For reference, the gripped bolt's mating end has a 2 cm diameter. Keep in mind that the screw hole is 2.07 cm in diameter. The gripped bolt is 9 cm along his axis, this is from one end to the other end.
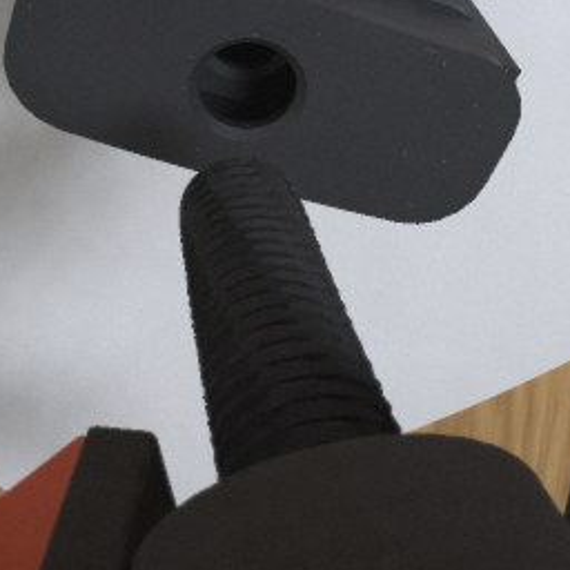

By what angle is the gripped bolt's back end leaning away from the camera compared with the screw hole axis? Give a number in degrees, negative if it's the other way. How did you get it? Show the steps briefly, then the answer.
Leading end at (238, 207)
50 mm back along its center line: (299, 423)
If it were straight, that would be at (253, 468)
The difference has a component of 35.8 px towards the camera
At about 4.85 px/mm, that's 35.8 / 4.85 = 7.4 mm
Its back end leans asin(7.4 / 50) = 9° that way, so its leading end points away from the camera
So: -9
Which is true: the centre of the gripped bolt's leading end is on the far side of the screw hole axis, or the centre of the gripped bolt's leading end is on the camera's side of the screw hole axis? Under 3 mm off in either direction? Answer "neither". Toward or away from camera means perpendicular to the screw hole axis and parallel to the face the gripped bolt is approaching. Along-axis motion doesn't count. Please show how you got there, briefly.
Leading end at (238, 207), screw hole at (247, 91)
Gap along the axis ≈ 39.8 mm
Pushed straight in, it lands at (235, 87)
Its miss has a component of 4.5 px towards the camera
Scale that way ≈ 4.23 px/mm
Offset = 4.5 / 4.23 = 1.1 mm
So: neither
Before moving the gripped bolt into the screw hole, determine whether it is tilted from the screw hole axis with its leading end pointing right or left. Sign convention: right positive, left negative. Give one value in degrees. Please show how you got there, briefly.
Leading end at (238, 207)
50 mm back along its center line: (299, 423)
If it were straight, that would be at (253, 468)
The difference has a component of 48.5 px right
At about 9.1 px/mm, that's 48.5 / 9.1 = 5.3 mm
Its back end leans asin(5.3 / 50) = 6° that way, so its leading end points left
So: -6
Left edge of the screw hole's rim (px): (197, 93)
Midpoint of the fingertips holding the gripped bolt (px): (372, 488)
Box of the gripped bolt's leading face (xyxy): [183, 158, 294, 254]
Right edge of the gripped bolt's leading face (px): (294, 202)
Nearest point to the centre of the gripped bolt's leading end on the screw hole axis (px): (254, 212)
